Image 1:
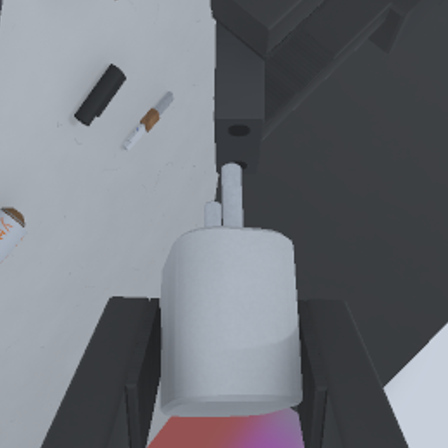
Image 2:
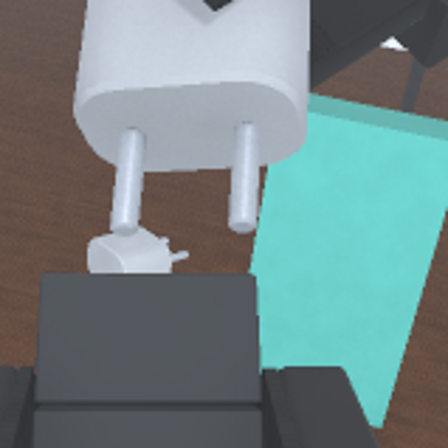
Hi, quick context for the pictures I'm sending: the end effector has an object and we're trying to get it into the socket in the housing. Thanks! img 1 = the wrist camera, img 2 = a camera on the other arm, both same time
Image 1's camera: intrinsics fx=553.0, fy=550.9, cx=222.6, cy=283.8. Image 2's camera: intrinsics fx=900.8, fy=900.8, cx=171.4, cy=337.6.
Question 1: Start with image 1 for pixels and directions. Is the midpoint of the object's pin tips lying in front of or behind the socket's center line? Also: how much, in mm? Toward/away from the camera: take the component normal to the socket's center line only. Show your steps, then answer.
Image 1: leading end at (221, 186), socket at (237, 149)
Image 2: leading end at (182, 229), socket at (148, 289)
Let g be the gap along the axis, d the offset away from image 1's camera, and s the offset to the right in image 1
s ≈ -4.0 mm
In image 1 it looks 8.7 mm out along the axis: 0.89 g + 0.45 d + 0.01 s = 8.7
In image 2 it looks 5.2 mm across the axis (right is positive): -1.0 d = 5.2
Solving: g = 12.4 mm, d = -5.2 mm
Answer: in front, 5.2 mm
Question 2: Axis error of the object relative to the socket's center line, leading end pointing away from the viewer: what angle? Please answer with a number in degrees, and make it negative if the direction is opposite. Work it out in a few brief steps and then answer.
If it were straight, the object would be seen about 67° from end-on
It's seen about 62° from end-on
Its rear end leans 67 - 62 = 5° toward the viewer, so its leading end points away from the viewer
Answer: 5
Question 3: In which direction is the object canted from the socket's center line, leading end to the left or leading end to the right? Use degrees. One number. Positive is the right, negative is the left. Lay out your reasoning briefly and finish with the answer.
Leading end at (221, 186)
50 mm back along its center line: (226, 398)
If it were straight, that would be at (217, 399)
The difference has a component of 9.0 px to the right
At about 4.66 px/mm, that's 9.0 / 4.66 = 1.9 mm
Its rear end leans asin(1.9 / 50) = 2° that way, so its leading end points to the left
Answer: -2
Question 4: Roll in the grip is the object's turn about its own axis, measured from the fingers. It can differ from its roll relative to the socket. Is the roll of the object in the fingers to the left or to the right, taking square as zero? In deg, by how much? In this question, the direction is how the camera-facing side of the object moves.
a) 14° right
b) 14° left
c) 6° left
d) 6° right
a
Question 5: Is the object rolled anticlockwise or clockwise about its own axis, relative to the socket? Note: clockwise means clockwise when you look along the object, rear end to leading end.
clockwise
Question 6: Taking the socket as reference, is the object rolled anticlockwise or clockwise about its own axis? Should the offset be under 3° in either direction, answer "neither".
clockwise
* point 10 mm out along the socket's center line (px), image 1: (237, 186)
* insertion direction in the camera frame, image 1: [0.01, -0.97, 0.23]
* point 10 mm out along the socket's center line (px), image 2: (149, 230)
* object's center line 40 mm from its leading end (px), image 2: (198, 22)
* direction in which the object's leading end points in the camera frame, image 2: [-0.08, 0.93, -0.35]
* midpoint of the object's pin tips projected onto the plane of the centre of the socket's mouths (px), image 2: (182, 301)
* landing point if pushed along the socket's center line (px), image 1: (222, 139)
